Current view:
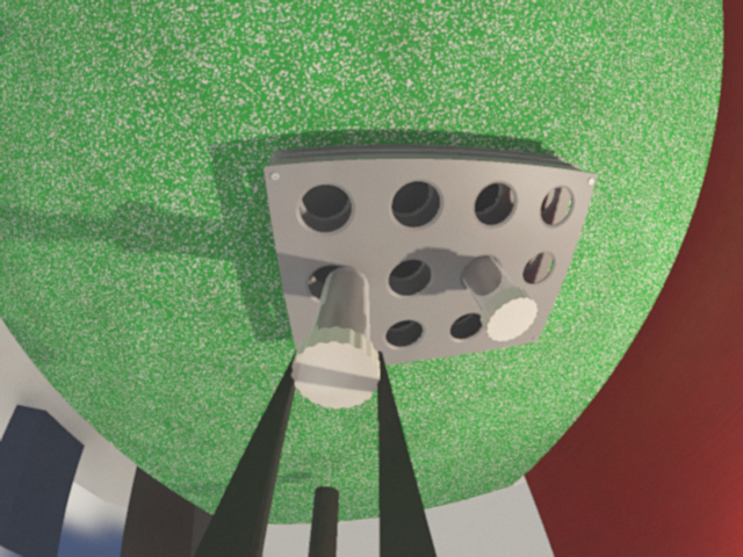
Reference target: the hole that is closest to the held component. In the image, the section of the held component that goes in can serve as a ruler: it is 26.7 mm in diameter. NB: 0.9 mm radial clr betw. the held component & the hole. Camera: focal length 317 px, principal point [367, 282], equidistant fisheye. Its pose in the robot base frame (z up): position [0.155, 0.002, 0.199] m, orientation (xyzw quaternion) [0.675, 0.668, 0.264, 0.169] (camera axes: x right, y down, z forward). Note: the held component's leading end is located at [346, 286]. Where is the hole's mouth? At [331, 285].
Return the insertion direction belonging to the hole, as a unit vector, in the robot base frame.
[0.00, 0.00, -1.00]
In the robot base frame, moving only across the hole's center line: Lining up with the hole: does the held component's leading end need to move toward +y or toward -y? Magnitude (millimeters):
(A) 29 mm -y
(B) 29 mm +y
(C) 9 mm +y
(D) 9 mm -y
D
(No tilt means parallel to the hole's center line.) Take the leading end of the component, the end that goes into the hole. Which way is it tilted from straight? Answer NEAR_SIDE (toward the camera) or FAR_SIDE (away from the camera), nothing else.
FAR_SIDE
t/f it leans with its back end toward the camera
true
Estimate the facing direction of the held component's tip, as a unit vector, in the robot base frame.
[0.22, 0.13, -0.97]
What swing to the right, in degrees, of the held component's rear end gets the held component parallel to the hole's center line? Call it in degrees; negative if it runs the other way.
+6
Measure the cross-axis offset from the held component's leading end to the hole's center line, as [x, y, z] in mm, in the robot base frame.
[0.9, -9.4, 0.0]
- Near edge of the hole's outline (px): [329, 266]
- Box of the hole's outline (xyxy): [308, 266, 353, 303]
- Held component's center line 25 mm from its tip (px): [344, 305]
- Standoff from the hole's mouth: 3 mm
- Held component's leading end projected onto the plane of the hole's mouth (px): [346, 283]
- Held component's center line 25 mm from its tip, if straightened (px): [350, 313]
